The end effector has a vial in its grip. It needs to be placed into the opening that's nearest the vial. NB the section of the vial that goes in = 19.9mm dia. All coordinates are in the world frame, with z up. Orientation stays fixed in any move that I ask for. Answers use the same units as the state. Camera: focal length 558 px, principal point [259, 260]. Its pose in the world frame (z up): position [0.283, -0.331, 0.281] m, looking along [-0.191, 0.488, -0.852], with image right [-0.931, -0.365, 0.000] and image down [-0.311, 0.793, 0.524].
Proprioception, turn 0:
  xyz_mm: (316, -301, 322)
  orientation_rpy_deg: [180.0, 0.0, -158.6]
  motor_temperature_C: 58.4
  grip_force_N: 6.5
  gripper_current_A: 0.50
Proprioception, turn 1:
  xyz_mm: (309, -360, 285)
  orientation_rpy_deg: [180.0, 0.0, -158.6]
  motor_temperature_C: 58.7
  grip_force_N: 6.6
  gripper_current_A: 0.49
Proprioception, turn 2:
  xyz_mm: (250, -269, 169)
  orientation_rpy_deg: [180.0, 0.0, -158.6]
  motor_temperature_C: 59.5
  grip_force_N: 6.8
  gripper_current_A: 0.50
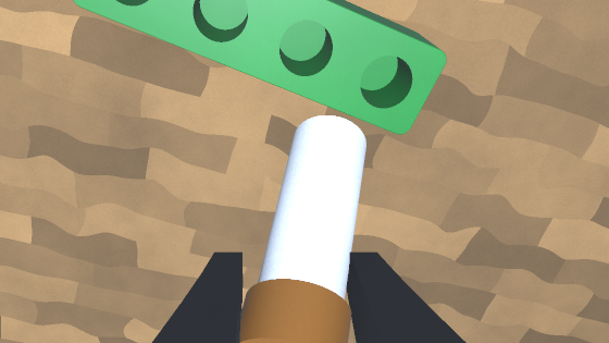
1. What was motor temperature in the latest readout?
59.5 C
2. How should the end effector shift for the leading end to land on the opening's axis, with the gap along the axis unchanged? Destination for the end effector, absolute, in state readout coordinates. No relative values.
(253, -275, 169)
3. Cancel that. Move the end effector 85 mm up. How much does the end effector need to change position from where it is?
(0, 0, 85)
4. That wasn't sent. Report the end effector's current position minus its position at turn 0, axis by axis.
(-66, 32, -153)
